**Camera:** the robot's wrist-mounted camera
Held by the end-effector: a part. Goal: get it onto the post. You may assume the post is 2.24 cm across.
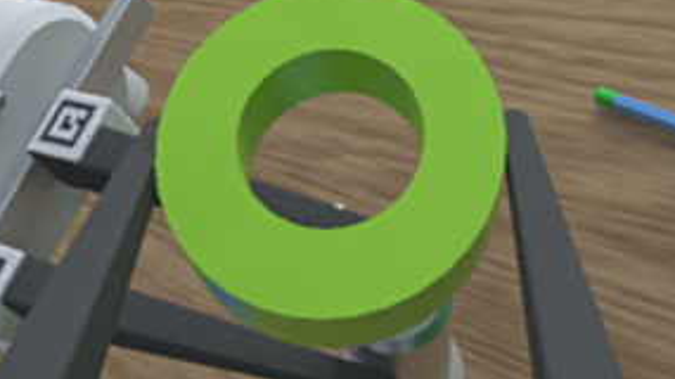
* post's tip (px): (394, 287)
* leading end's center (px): (337, 174)
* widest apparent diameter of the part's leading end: 329 px
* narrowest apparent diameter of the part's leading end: 313 px
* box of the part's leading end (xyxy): [176, 30, 500, 348]
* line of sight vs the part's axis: 22°
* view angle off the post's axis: 17°
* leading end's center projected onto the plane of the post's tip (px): (346, 226)
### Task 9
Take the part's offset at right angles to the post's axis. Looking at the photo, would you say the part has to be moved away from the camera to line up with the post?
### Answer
No
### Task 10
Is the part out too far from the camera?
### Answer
Yes
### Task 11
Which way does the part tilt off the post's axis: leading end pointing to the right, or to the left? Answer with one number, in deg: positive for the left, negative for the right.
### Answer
0
